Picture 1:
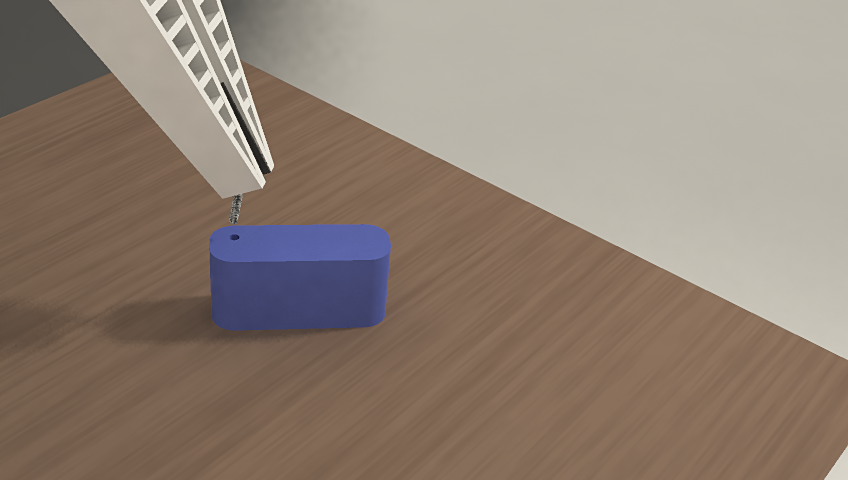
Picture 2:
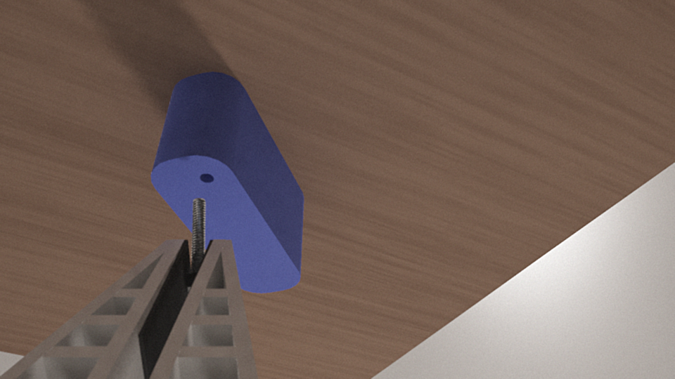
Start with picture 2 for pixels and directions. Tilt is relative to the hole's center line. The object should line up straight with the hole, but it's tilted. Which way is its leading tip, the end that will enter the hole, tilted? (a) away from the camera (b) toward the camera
b
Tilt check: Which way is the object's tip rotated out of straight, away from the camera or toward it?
The tip is rotated 7° toward the camera.
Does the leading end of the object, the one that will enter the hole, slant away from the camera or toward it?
toward
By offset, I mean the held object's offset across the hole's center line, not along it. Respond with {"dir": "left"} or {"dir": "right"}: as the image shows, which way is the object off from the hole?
{"dir": "left"}
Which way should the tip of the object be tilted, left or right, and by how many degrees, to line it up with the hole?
Right, 8 degrees
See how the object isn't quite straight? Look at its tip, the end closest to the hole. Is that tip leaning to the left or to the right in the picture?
Left
